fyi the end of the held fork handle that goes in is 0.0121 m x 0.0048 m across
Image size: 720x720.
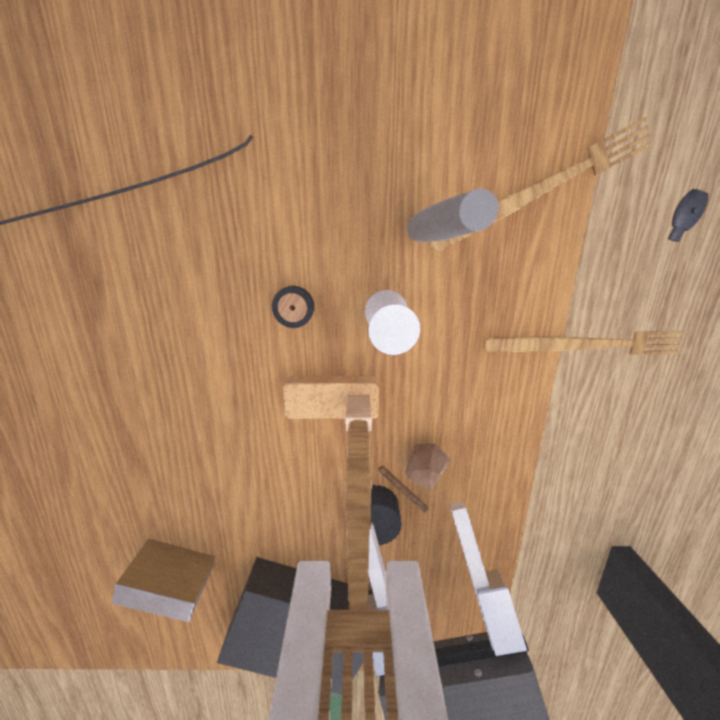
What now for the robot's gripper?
Shift the held fork handle 10.9 mm farther from the camera. Then push it straight in.

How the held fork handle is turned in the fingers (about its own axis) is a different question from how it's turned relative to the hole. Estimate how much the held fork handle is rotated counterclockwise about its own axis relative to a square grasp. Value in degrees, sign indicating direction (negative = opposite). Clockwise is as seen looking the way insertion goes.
0
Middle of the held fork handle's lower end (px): (358, 421)
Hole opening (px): (358, 424)
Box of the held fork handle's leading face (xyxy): [352, 419, 364, 423]
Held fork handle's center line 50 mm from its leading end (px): (358, 471)
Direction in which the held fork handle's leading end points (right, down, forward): [0.00, -0.32, 0.95]
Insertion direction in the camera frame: [0.00, -0.32, 0.95]
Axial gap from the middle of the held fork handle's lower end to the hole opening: 16.7 mm
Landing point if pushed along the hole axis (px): (358, 409)
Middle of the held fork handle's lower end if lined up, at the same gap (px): (358, 437)
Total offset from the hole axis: 10.9 mm
